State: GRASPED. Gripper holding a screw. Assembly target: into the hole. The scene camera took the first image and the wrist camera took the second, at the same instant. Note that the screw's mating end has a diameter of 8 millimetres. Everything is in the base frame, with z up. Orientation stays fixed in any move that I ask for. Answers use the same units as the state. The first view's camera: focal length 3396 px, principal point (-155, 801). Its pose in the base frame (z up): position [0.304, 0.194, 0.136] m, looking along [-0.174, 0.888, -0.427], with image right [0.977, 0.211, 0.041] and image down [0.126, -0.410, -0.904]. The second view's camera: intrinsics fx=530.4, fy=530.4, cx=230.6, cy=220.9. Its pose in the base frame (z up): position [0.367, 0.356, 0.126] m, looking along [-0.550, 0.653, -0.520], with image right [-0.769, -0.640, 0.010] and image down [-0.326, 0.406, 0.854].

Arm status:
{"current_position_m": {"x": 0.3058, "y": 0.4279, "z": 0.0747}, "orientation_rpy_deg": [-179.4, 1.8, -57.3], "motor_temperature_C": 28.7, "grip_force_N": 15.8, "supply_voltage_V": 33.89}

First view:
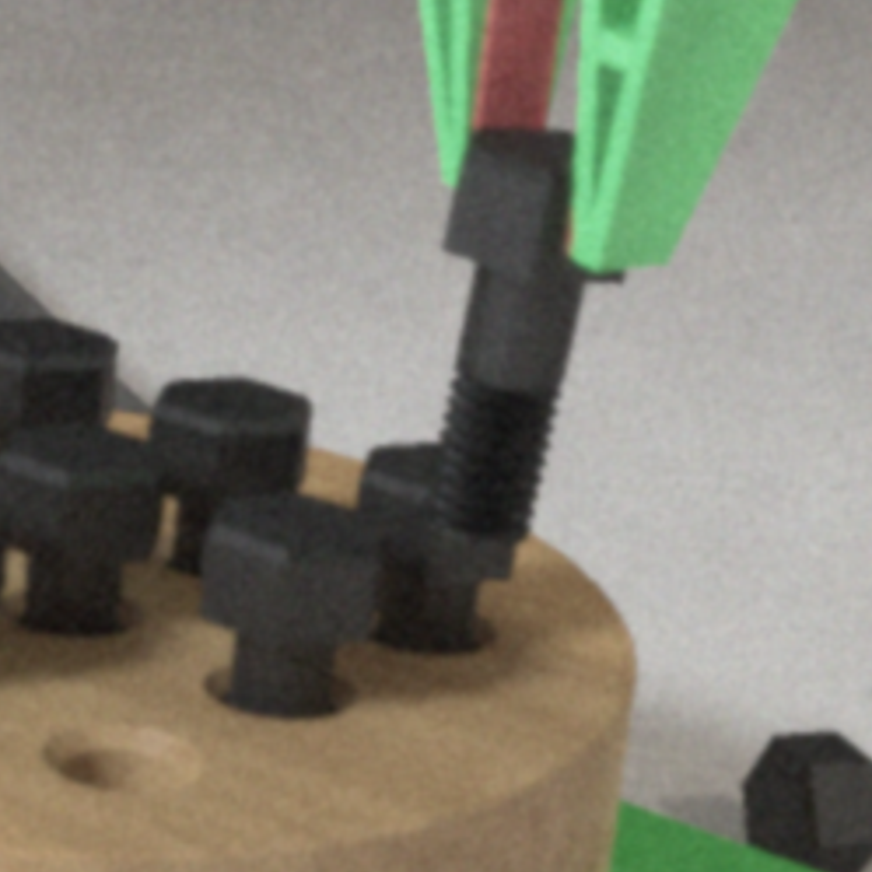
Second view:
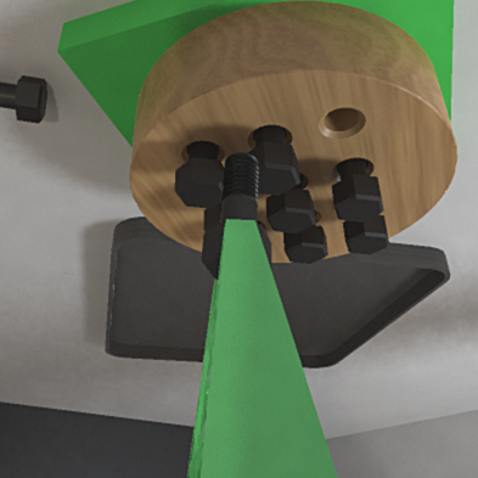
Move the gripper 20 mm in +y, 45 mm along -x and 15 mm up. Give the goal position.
{"x": 0.2608, "y": 0.4479, "z": 0.0897}
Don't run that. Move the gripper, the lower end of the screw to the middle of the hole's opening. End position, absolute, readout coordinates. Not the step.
{"x": 0.2832, "y": 0.4149, "z": 0.0592}
